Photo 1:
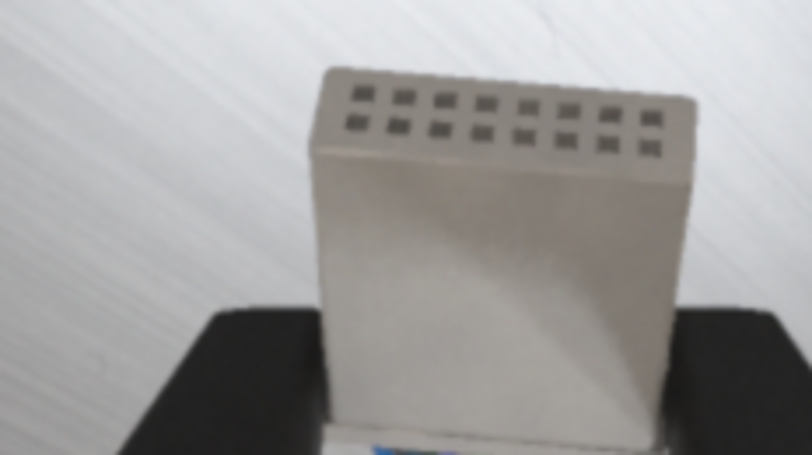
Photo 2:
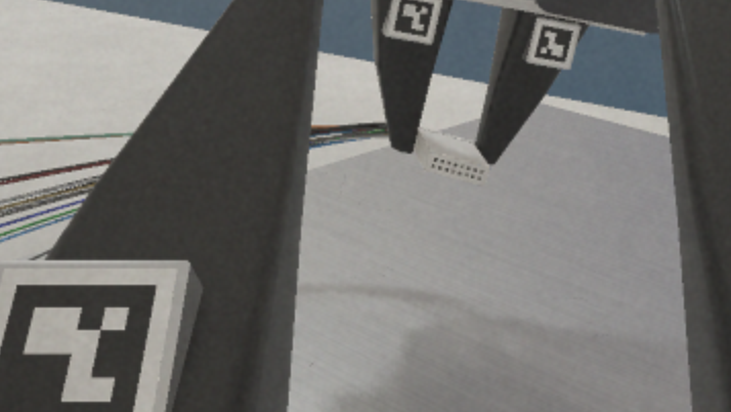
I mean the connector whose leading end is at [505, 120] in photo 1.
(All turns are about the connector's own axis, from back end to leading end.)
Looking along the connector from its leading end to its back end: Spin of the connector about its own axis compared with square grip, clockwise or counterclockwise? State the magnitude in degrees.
Clockwise, 6°
